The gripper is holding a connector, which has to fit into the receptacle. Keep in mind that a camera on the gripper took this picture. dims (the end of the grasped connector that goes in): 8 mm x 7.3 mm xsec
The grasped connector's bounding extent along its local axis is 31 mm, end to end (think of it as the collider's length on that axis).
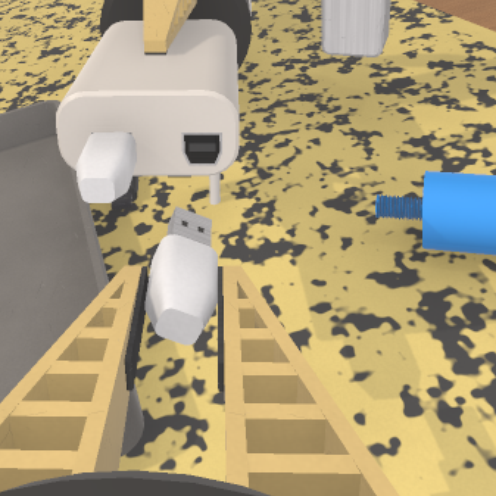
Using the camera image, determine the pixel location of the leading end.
(187, 226)
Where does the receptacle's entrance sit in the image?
(202, 149)
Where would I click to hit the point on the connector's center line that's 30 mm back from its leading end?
(179, 321)
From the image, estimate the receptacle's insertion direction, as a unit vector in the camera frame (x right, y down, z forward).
[0.06, -0.41, 0.91]
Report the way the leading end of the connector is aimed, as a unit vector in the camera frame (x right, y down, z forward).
[0.04, -0.36, 0.93]
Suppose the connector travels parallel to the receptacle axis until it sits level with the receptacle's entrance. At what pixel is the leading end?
(193, 173)
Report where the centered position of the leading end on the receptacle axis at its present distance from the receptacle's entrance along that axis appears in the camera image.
(197, 199)
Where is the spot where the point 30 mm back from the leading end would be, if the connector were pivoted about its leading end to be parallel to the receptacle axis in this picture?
(176, 328)
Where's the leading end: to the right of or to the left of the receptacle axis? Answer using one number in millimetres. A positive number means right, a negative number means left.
-1.6
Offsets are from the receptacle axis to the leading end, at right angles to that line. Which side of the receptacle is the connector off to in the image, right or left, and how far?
Left, 1.6 mm
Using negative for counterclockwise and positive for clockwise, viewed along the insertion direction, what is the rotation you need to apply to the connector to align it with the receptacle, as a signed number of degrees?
-24°
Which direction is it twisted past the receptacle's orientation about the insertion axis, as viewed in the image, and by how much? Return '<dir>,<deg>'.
clockwise,24
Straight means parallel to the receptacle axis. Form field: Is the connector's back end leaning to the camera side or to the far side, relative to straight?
The back end leans 3° to the camera side.
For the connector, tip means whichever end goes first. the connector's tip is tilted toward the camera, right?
no
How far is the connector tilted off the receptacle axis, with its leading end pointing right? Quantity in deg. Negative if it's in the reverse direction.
-1
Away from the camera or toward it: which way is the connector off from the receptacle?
away
